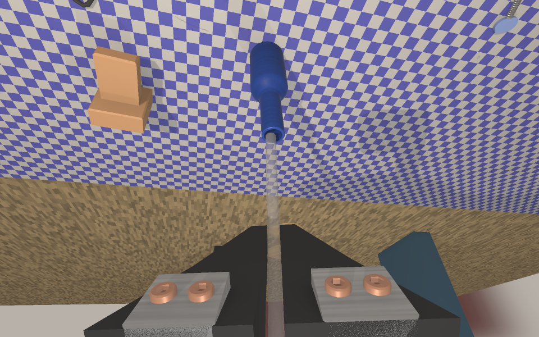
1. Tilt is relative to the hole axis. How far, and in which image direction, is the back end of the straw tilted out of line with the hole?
2° to the left

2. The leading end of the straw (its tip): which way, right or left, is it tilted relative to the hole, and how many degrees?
Right, 2°

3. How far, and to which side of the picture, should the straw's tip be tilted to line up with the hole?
2° to the left

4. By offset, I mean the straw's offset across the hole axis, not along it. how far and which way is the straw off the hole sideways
1 mm left
